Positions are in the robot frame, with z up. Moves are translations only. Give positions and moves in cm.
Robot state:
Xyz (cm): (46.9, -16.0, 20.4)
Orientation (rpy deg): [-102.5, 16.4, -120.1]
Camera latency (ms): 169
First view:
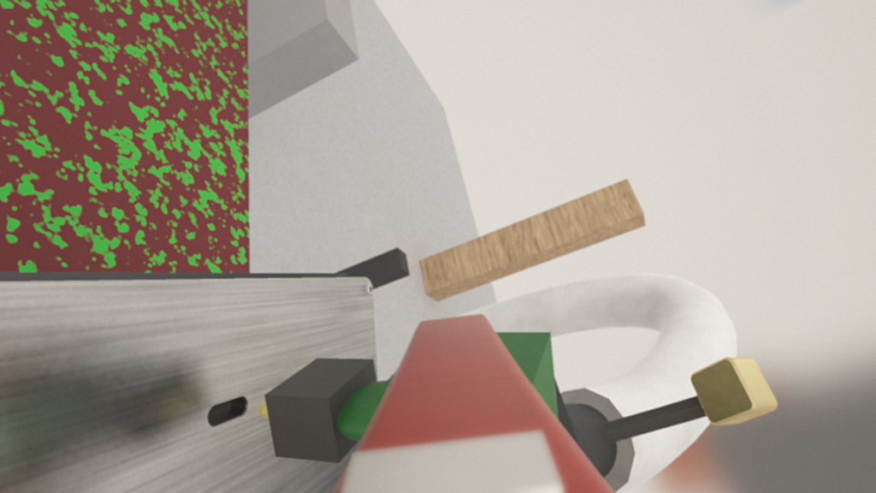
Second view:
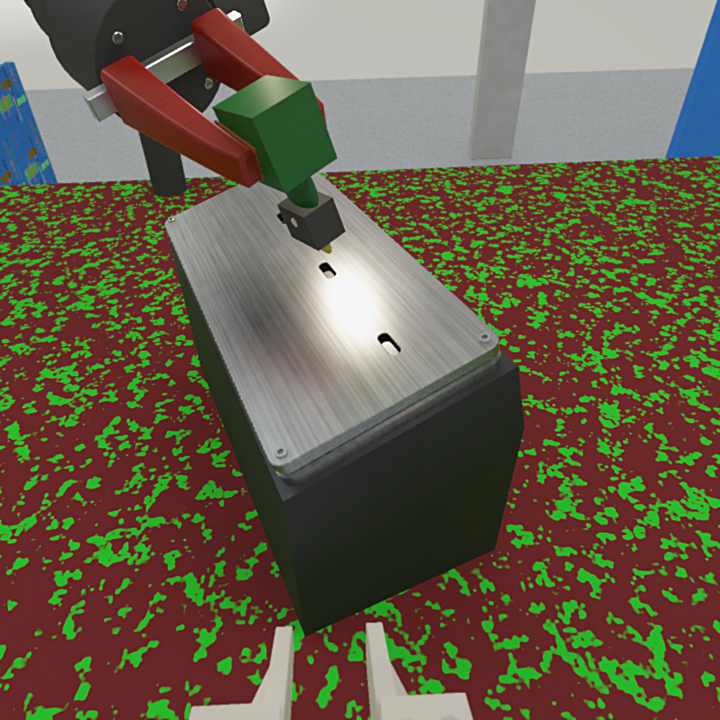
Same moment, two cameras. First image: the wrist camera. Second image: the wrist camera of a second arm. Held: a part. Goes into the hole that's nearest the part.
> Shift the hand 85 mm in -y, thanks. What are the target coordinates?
(46.9, -24.5, 20.4)
